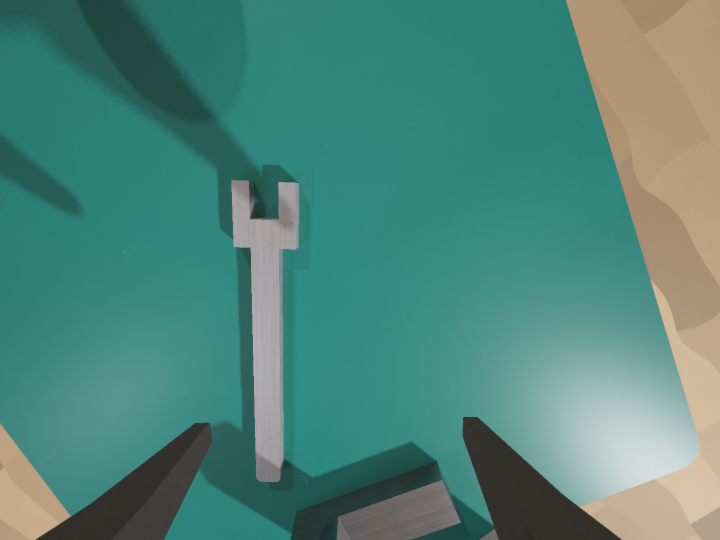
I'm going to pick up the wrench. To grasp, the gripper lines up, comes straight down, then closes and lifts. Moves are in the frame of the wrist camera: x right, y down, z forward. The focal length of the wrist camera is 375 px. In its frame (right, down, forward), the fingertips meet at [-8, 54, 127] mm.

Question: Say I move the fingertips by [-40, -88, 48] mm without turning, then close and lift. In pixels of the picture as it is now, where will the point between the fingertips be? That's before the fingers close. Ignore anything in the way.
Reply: [257, 195]

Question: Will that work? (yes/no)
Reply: yes
